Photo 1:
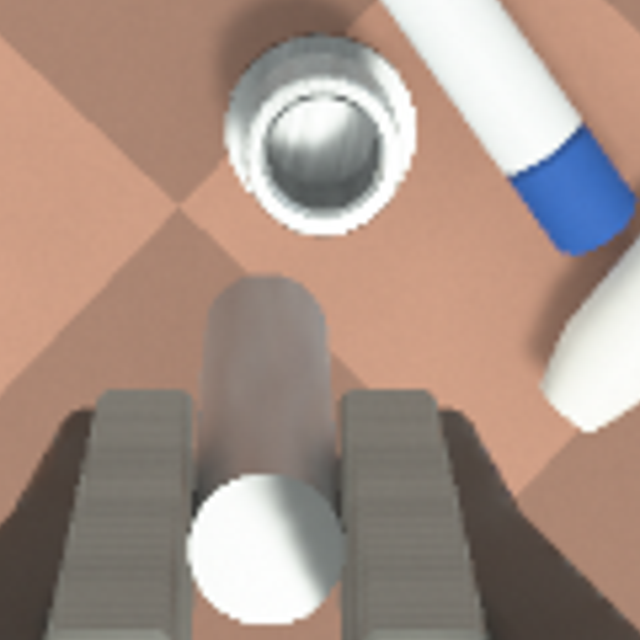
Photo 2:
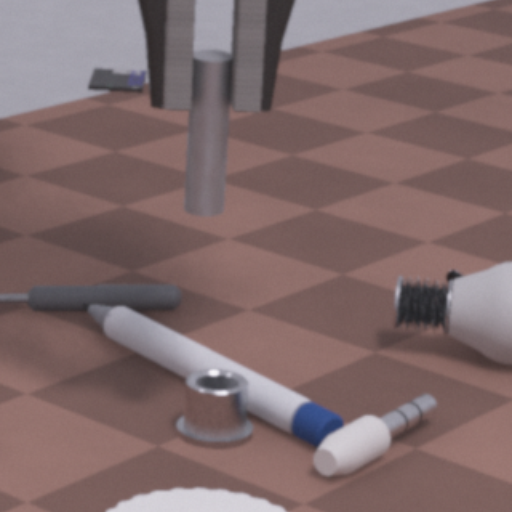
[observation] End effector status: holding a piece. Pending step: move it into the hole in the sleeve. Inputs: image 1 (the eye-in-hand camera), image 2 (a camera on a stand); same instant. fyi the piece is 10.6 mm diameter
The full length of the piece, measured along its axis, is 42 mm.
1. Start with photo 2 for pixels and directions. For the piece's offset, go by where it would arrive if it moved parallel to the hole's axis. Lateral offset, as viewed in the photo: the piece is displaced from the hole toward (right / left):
Left
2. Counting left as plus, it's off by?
5.9 mm
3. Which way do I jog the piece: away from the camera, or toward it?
away
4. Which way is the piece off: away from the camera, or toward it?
toward
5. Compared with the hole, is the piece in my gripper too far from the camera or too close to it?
It's too close to the camera.
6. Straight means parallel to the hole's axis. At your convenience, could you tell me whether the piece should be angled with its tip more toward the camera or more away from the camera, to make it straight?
Toward
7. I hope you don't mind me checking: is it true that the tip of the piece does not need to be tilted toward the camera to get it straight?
No
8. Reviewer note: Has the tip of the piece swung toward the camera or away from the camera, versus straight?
The tip has swung 3° away from the camera.
